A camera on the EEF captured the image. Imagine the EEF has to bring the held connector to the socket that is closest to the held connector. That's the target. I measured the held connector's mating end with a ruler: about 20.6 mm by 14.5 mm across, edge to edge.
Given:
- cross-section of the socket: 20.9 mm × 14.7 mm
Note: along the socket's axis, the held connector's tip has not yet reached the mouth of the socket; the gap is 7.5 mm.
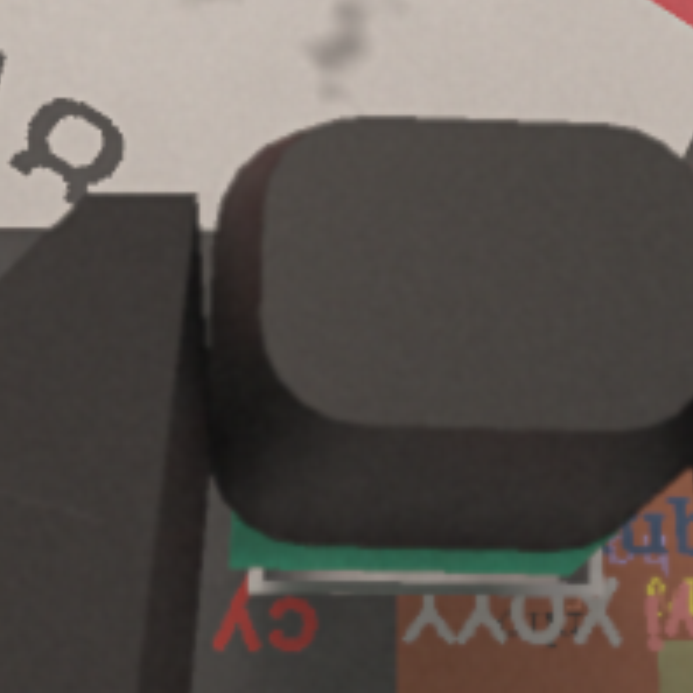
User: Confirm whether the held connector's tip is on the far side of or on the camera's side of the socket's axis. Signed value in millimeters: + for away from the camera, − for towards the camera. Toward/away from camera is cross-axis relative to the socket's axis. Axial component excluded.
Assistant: -1.7

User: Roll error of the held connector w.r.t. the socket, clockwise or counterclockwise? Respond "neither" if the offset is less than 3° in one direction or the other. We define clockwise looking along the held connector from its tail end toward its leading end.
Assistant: neither

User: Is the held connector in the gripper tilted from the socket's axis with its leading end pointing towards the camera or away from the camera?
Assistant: away

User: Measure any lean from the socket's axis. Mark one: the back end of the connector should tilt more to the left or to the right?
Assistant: left

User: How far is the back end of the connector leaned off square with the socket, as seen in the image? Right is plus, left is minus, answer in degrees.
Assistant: 4°
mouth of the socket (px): (424, 470)
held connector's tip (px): (399, 453)
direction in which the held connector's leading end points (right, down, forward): [-0.07, 0.36, 0.93]
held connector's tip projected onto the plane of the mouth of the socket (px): (394, 491)
